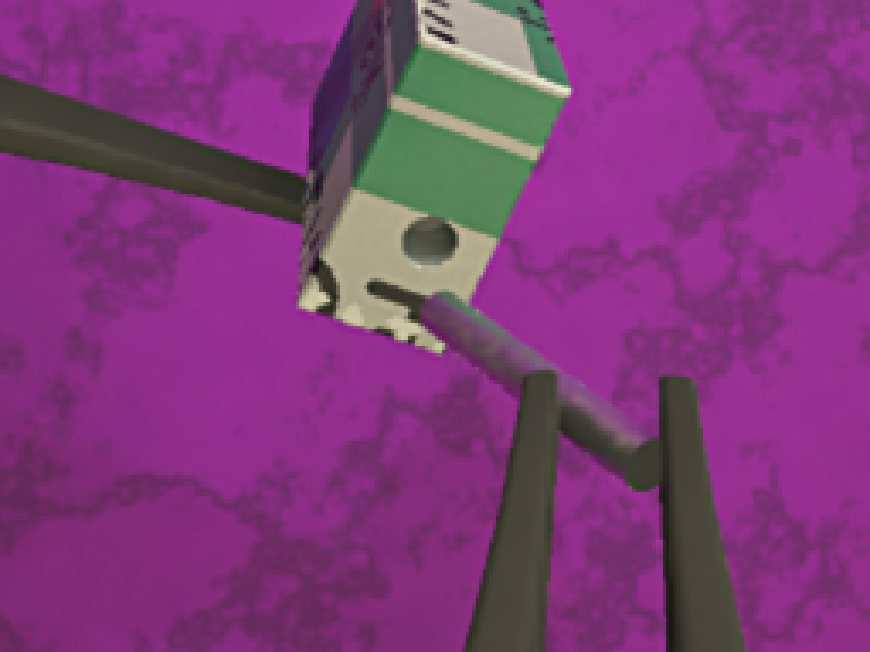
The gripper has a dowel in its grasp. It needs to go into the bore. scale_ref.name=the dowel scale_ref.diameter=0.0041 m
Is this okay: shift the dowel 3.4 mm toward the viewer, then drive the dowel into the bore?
No. That move goes the wrong way. Tilt the dowel's tail end 25 degrees to the left and 6 degrees away from the viewer, pivoting on its leading end. Move the dowel 3.4 mm away from the viewer. Then guide it straight in.

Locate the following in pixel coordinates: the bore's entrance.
(429, 242)

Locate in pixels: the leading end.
(440, 312)

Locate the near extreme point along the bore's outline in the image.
(427, 218)

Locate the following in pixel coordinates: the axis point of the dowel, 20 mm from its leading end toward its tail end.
(557, 398)

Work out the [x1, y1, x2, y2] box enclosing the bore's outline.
[402, 217, 457, 267]

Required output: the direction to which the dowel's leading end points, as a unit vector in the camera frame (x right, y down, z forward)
[-0.51, -0.14, 0.85]

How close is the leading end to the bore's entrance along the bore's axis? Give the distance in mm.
19.3 mm

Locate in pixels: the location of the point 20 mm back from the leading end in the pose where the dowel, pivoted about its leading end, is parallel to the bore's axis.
(454, 446)

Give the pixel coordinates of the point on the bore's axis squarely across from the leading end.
(439, 344)

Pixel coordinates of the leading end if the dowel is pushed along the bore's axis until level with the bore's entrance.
(430, 213)
